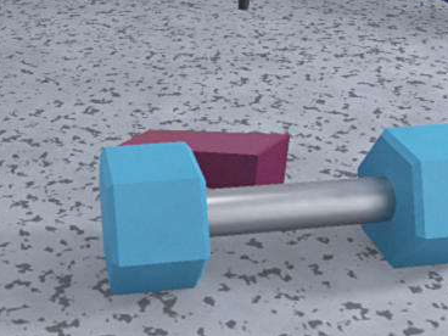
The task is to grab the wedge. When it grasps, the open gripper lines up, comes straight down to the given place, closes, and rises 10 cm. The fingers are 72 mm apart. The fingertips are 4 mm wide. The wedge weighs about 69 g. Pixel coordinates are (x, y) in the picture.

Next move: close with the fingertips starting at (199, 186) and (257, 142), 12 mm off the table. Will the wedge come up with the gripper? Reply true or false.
true
